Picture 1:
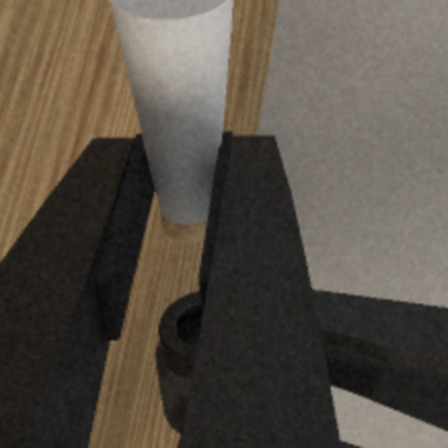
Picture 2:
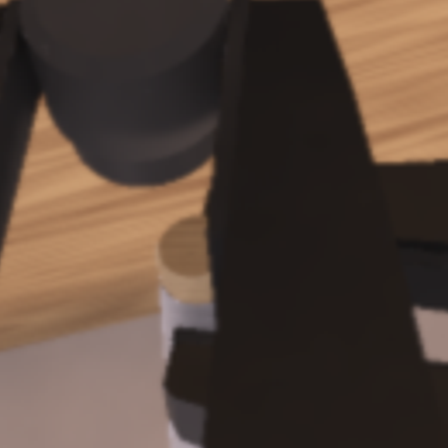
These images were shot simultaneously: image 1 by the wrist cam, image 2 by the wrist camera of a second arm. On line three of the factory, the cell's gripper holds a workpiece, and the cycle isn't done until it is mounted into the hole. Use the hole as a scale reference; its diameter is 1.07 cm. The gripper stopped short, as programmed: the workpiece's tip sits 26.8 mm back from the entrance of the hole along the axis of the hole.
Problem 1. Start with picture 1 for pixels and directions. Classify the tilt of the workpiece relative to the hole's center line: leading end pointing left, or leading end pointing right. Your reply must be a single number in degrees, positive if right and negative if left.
-2

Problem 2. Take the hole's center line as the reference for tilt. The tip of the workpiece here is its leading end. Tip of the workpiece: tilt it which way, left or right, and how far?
2° to the right

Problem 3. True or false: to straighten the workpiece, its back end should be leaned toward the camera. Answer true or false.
false

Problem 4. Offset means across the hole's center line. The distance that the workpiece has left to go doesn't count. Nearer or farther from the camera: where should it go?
farther

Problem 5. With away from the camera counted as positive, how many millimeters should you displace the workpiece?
2.2 mm
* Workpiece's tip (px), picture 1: (189, 225)
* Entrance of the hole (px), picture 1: (203, 322)
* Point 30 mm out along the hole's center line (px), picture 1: (187, 203)
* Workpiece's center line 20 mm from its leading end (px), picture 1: (183, 138)
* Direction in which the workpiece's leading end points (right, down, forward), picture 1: [0.00, 0.85, 0.53]
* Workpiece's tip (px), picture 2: (194, 245)
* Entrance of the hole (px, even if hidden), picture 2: (150, 120)
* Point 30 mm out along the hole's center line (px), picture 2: (180, 254)
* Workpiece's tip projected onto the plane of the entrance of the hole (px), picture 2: (169, 124)
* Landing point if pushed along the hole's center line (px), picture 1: (203, 330)

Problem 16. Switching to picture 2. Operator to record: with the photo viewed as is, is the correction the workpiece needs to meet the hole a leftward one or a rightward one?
Leftward

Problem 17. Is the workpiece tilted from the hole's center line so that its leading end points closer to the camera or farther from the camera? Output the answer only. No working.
Farther
